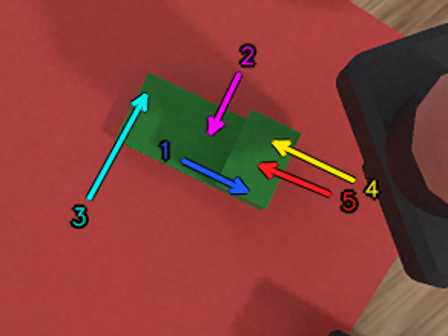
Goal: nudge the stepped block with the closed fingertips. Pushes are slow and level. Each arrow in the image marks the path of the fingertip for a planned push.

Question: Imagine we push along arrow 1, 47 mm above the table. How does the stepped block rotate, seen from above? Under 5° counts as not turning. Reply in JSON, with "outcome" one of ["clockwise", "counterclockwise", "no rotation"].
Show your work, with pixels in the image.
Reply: The push goes from [183, 160] to [245, 190].
In the image, it goes mostly right.
The center of mass is at [231, 151]. Projected to the push's height, it's at [233, 147].
The push's line passes below the center of mass.
Pushing right, below the center of mass, turns it counterclockwise.
Answer: {"outcome": "counterclockwise"}
